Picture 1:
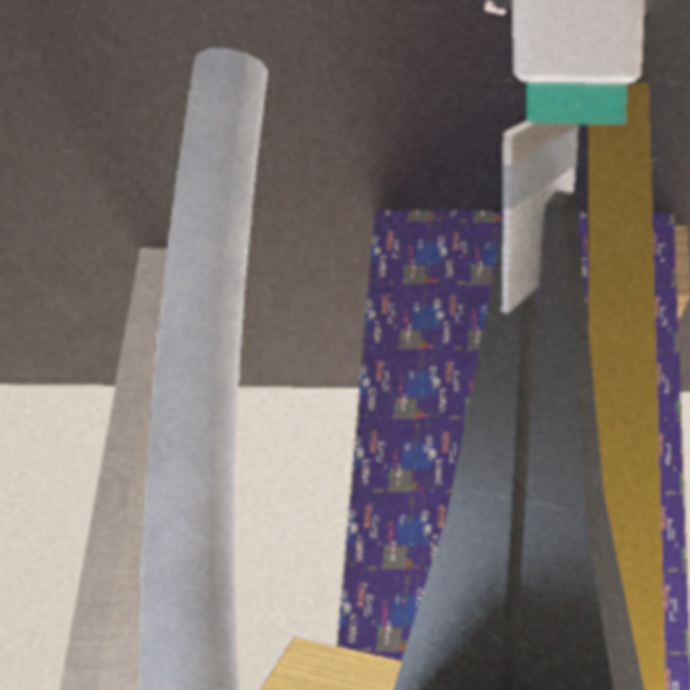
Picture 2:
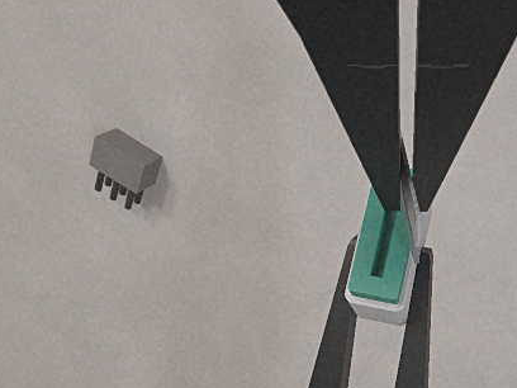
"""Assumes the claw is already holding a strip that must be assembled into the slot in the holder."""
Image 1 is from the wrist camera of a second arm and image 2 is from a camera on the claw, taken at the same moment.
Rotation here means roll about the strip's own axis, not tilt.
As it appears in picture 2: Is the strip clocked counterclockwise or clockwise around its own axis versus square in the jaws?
counterclockwise

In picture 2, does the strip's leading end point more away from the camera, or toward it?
away
